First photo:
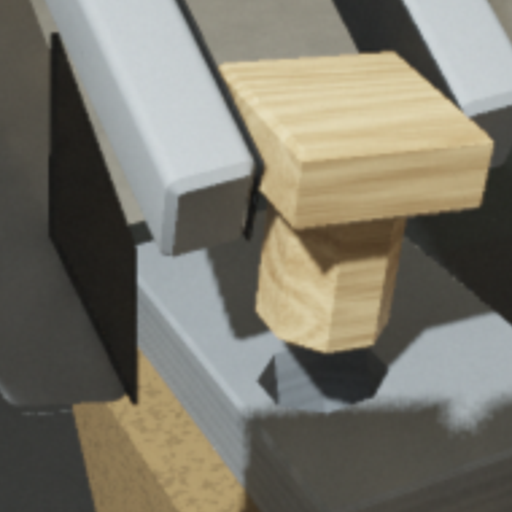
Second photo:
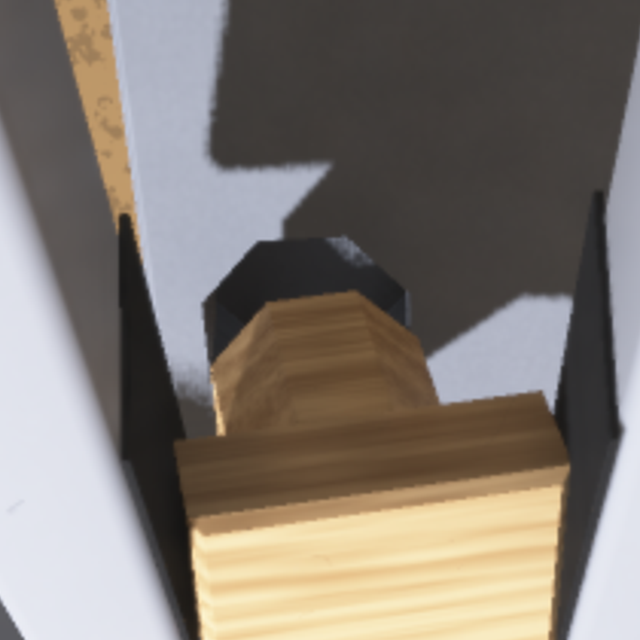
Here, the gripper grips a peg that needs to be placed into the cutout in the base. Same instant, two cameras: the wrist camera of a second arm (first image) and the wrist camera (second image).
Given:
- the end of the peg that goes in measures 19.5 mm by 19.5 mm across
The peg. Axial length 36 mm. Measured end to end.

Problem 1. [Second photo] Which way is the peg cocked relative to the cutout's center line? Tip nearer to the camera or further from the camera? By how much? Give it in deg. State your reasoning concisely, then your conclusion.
If it were straight, the peg would be seen about 30° from end-on
It's seen about 36° from end-on
Its tail end leans 36 - 30 = 6° further from the camera, so its tip points nearer to the camera
So: 6 degrees nearer
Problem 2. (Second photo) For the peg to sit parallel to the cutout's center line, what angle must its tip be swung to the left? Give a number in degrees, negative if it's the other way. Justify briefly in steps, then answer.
Tip at (315, 385)
30 mm back along its center line: (373, 597)
If it were straight, that would be at (315, 574)
The difference has a component of 59.5 px to the right
At about 11.99 px/mm, that's 59.5 / 11.99 = 5.0 mm
Its tail end leans asin(5.0 / 30) = 10° that way, so its tip points to the left
So: -10
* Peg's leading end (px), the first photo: (322, 319)
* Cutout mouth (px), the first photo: (323, 375)
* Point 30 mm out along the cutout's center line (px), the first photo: (309, 202)
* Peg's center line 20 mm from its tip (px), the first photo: (338, 202)
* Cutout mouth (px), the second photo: (307, 338)
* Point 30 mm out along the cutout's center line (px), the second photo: (306, 512)
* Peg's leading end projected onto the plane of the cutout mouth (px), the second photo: (315, 333)
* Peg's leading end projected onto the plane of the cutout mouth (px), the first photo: (325, 372)
